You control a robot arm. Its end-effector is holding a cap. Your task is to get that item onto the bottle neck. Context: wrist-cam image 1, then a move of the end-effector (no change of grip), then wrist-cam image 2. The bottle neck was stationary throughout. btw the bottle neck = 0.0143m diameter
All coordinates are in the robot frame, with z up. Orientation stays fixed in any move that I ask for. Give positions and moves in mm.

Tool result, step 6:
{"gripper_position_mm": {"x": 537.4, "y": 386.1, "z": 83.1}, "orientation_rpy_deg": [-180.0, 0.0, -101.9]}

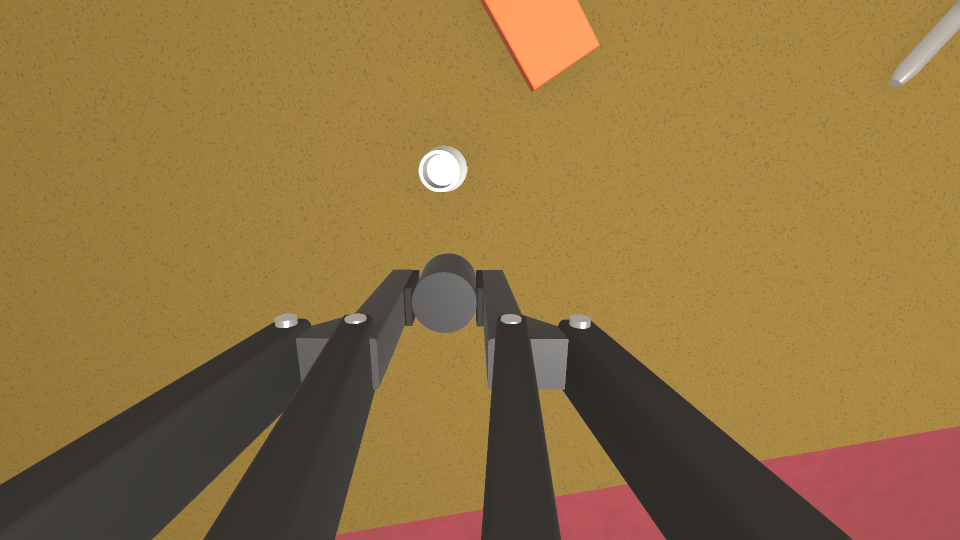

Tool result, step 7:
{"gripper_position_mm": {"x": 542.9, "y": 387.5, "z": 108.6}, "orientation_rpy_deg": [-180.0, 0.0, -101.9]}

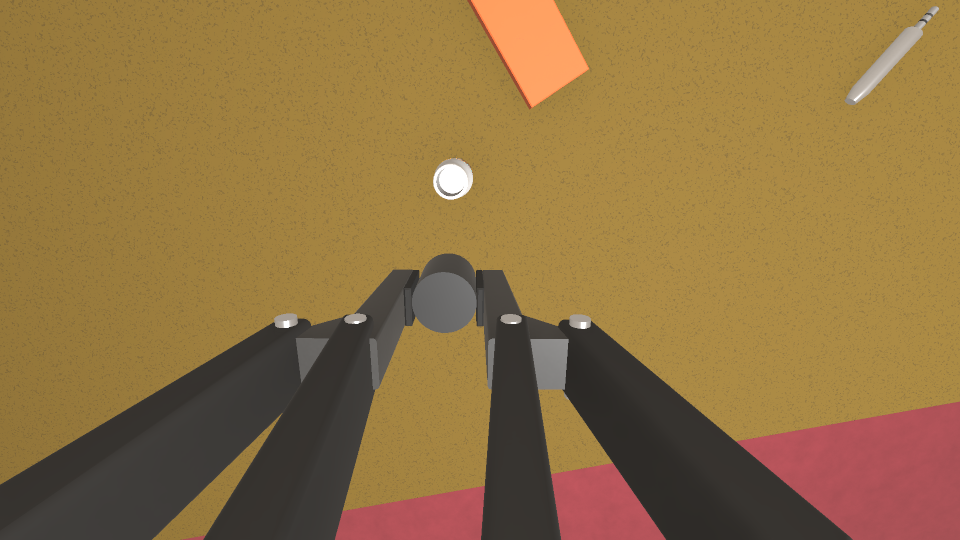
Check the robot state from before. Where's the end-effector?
{"x": 542.9, "y": 387.5, "z": 108.6}
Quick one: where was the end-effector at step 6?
{"x": 537.4, "y": 386.1, "z": 83.1}
